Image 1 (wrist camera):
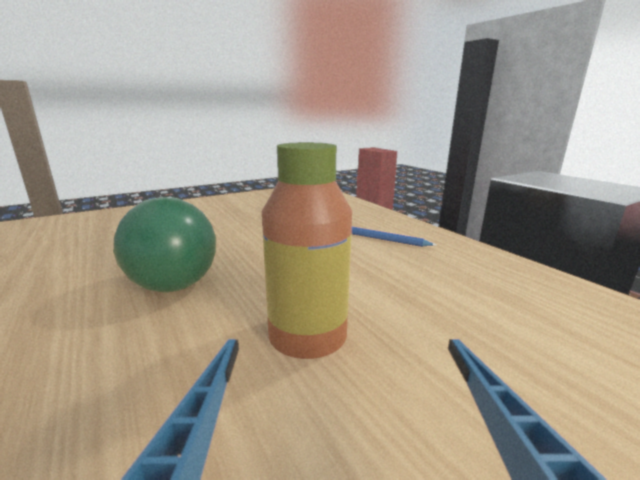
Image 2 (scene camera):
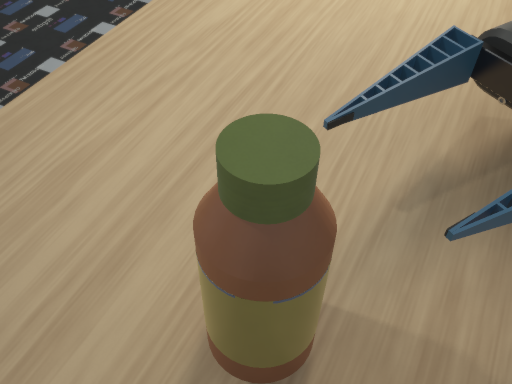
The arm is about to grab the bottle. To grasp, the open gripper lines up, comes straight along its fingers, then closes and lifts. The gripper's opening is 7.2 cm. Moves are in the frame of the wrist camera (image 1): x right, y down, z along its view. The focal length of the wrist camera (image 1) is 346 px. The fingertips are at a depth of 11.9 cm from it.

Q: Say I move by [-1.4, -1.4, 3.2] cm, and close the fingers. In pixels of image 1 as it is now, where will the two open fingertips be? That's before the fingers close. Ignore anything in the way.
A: [223, 290] and [388, 290]

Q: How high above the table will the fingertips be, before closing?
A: 4.6 cm

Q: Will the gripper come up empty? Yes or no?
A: Yes
